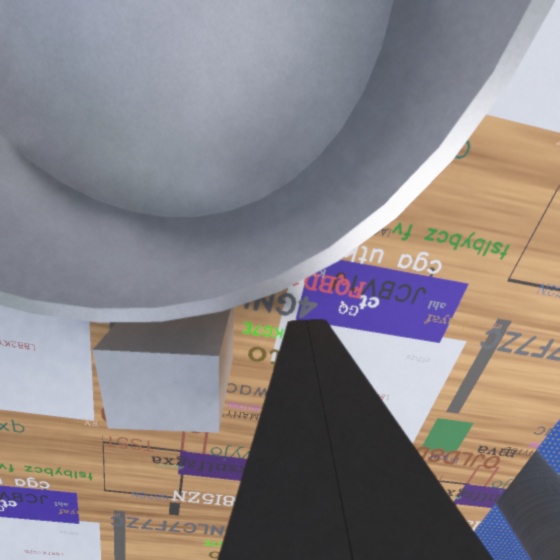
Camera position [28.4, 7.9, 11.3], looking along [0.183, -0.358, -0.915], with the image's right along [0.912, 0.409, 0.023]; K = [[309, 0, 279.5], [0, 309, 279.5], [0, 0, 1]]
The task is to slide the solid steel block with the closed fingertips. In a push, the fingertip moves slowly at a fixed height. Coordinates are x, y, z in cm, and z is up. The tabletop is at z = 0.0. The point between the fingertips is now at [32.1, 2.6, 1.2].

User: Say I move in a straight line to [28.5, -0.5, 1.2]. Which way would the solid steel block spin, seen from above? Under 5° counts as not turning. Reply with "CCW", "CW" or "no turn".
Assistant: CW

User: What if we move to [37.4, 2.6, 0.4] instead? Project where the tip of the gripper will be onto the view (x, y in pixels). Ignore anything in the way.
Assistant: [413, 357]

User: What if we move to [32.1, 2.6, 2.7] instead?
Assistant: [310, 350]
